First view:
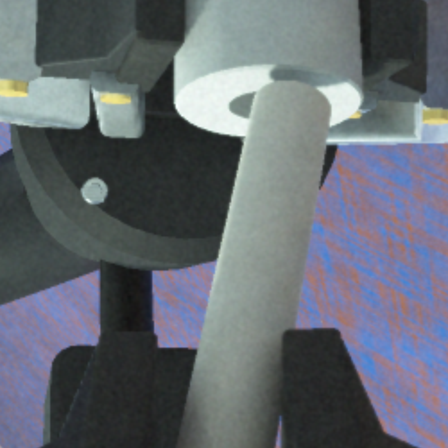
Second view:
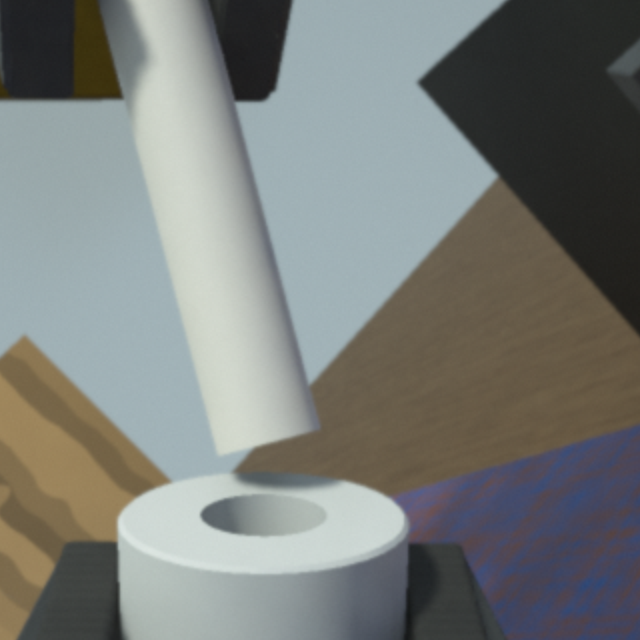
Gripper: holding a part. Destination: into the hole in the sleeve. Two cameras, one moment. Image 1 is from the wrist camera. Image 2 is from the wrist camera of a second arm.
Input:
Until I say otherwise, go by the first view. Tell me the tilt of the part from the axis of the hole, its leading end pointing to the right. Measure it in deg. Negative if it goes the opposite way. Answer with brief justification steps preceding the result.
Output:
Leading end at (292,107)
30 mm back along its center line: (251,319)
If it were straight, that would be at (301,350)
The difference has a component of 48.2 px to the left
At about 8.99 px/mm, that's 48.2 / 8.99 = 5.4 mm
Its rear end leans asin(5.4 / 30) = 10° that way, so its leading end points to the right
So: 10

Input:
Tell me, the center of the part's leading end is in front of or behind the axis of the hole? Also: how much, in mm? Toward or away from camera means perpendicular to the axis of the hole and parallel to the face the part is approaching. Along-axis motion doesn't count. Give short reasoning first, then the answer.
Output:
The first view: leading end at (292,107), hole at (269,105)
The second view: leading end at (269,442), hole at (263,514)
Let g be the gap along the axis, d the offset away from the first view's camera, and s the offset to the right in the first view
s ≈ 2.9 mm
In the first view it looks 0.3 mm out along the axis: 0.93 g + 0.37 d = 0.3
In the second view it looks 6.6 mm out along the axis: 0.94 g - 0.32 d + 0.09 s = 6.6
Solving: g = 3.8 mm, d = -8.7 mm
So: in front, 8.7 mm

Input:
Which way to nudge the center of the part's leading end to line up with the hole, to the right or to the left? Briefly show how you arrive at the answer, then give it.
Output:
Leading end at (292,107), hole at (269,105)
Gap along the axis ≈ 3.8 mm
Pushed straight in, it lands at (291,78)
Its miss has a component of 23.1 px to the right
Scale that way ≈ 7.84 px/mm
Offset = 23.1 / 7.84 = 2.9 mm
So: left

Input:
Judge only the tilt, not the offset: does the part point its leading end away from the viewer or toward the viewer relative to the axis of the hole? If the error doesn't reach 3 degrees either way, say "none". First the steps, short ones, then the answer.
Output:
If it were straight, the part would be seen about 68° from end-on
It's seen about 50° from end-on
Its rear end leans 68 - 50 = 18° toward the viewer, so its leading end points away from the viewer
So: away
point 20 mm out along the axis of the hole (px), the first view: (273,253)
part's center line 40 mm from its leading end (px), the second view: (157,17)
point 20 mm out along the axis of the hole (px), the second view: (265,279)
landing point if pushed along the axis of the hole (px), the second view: (268,481)

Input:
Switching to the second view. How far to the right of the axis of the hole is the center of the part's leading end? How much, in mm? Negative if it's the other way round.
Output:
0.4
